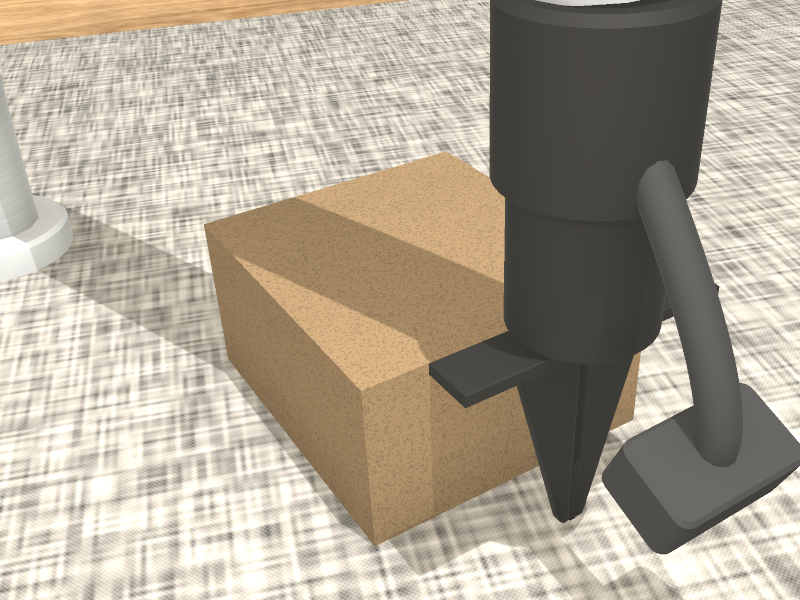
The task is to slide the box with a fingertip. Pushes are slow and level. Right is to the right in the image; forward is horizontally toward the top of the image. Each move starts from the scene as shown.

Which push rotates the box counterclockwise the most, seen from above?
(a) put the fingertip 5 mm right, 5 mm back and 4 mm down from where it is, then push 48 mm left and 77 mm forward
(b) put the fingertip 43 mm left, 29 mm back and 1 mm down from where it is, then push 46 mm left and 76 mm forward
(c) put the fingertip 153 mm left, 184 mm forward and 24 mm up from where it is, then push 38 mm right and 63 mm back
(c)

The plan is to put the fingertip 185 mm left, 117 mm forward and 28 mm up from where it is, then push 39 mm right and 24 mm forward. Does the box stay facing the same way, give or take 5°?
No

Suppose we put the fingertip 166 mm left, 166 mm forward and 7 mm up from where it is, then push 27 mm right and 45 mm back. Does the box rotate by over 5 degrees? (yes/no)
yes

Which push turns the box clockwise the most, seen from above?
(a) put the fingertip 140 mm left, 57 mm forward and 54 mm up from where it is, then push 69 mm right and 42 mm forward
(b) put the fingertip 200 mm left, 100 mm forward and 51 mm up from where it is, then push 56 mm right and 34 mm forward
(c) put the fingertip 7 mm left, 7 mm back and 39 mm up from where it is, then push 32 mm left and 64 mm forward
(b)

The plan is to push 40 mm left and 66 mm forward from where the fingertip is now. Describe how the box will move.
It slides along with almost no turn.

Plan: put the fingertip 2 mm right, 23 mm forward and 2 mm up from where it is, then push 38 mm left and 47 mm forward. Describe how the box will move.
It slides along with almost no turn.

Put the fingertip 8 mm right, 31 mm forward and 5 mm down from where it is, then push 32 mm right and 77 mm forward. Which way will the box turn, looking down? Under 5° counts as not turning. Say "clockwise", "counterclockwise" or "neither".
counterclockwise

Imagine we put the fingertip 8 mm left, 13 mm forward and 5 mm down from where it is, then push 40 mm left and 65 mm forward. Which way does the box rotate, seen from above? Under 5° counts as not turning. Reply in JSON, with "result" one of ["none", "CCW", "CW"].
{"result": "none"}

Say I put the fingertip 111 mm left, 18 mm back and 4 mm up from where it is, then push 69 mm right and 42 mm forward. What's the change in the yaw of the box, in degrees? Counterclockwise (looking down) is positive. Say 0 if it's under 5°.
29
